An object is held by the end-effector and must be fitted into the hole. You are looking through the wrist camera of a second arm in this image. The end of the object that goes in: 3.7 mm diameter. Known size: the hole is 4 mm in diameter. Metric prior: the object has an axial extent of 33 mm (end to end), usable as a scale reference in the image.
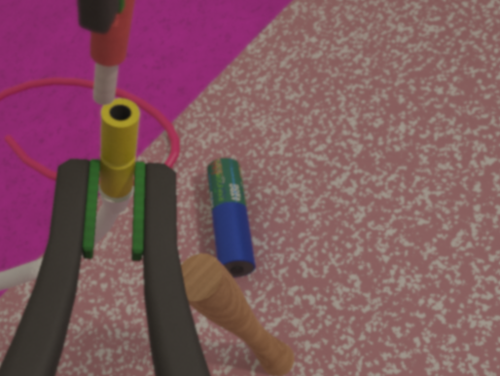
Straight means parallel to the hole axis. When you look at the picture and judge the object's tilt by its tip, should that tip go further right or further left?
The tip should go further right.

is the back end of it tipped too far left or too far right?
right

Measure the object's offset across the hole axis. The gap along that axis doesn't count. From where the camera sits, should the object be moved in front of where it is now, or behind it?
behind

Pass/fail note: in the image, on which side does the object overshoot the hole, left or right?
Left

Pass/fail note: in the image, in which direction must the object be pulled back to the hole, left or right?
Right

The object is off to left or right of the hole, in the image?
Left
